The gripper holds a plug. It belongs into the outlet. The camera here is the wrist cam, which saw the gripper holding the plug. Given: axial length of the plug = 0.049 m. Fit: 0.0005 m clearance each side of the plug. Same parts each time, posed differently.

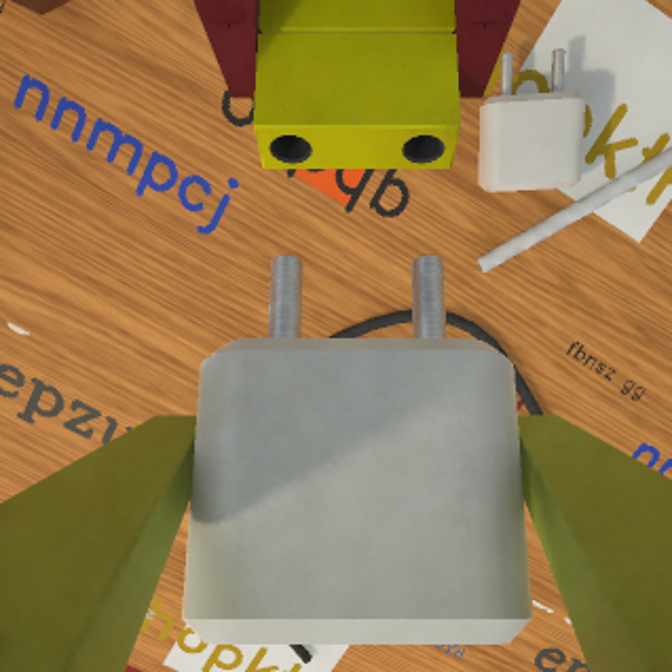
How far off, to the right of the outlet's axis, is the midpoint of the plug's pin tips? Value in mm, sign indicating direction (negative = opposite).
0
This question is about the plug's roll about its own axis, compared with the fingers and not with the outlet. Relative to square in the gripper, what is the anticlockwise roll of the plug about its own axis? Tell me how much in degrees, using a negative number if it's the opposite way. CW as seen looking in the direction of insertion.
0
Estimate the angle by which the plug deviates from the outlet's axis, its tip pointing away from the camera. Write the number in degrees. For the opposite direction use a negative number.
0
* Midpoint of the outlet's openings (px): (357, 149)

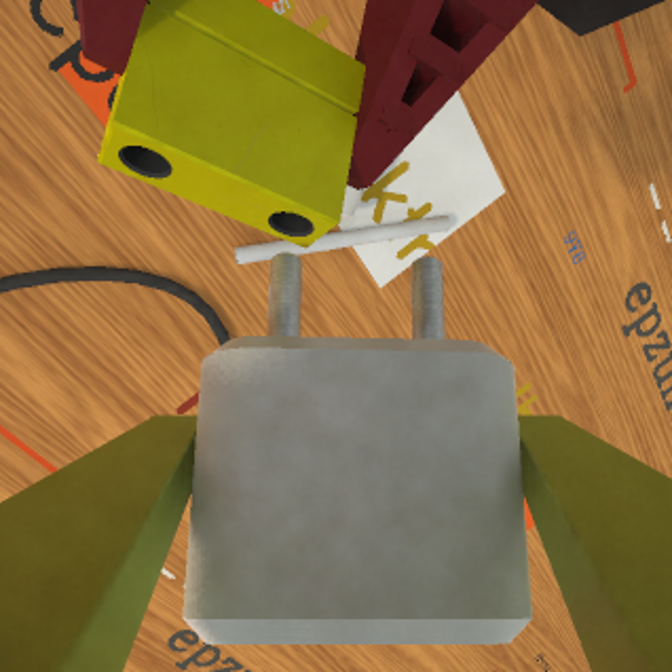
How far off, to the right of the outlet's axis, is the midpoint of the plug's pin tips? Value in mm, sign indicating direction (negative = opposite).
18
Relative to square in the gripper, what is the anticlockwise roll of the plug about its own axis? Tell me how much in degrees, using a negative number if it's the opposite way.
-3
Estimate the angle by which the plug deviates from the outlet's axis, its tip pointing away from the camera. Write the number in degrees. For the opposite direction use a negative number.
4
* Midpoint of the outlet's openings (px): (222, 195)

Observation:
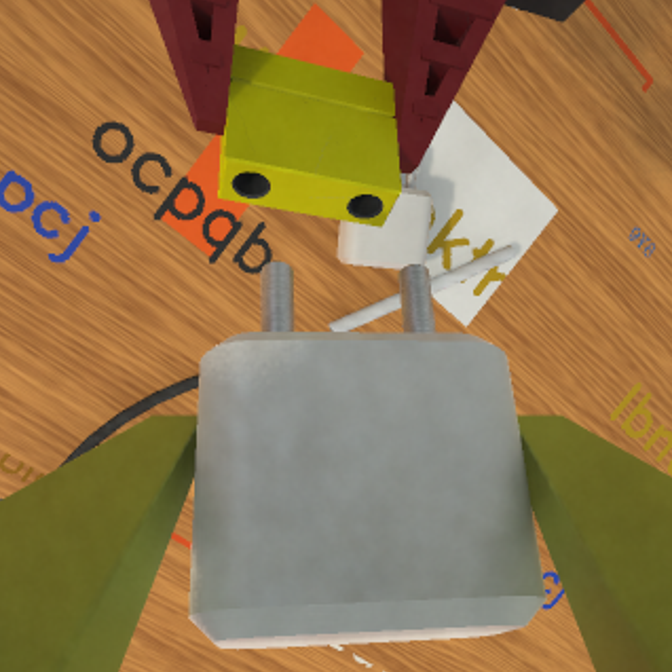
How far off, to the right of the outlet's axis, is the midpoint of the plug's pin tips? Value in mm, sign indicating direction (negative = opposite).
5
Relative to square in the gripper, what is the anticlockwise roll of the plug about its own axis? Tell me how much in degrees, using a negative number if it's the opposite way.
-6
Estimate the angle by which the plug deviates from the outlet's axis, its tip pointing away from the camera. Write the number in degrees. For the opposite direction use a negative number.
0
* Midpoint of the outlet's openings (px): (309, 196)

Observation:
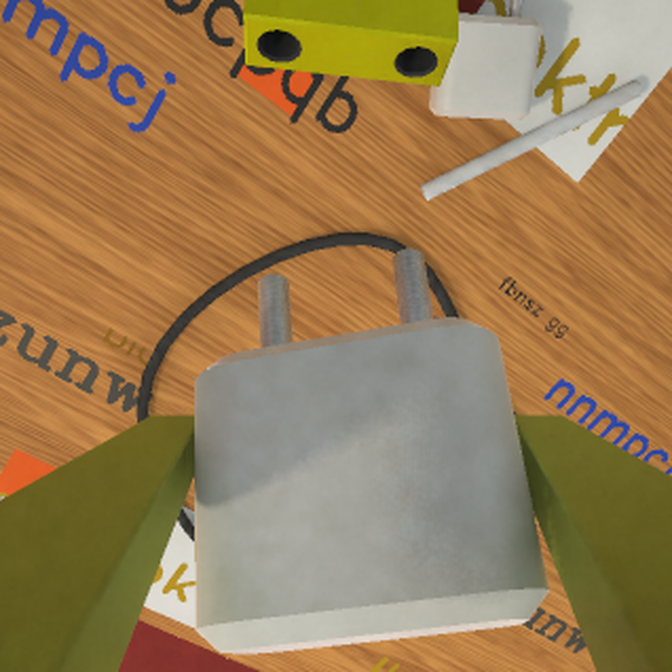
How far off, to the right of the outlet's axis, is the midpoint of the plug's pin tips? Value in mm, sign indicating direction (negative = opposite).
-1
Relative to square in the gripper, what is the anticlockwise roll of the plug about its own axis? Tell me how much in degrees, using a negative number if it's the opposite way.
10
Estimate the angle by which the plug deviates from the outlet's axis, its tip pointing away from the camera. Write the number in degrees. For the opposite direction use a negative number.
12
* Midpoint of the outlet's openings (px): (348, 54)

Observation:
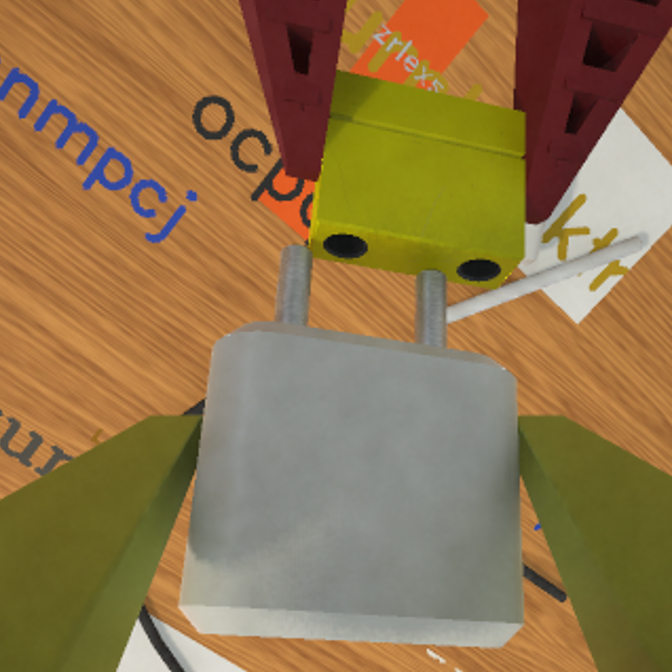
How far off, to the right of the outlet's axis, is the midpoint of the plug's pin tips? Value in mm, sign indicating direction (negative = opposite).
-6
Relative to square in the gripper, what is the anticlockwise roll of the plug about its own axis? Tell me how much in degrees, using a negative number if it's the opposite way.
-14
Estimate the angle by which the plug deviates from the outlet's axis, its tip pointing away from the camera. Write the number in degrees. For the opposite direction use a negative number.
1
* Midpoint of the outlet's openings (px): (413, 258)
